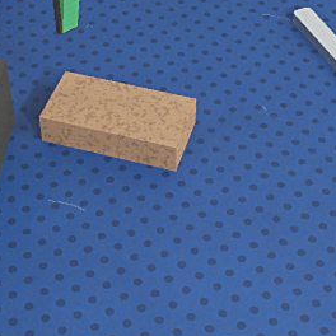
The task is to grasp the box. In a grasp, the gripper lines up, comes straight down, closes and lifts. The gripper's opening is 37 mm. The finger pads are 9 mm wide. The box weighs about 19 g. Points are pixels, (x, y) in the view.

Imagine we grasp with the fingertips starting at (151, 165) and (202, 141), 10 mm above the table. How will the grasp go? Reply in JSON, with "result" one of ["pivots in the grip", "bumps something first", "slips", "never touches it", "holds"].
{"result": "slips"}
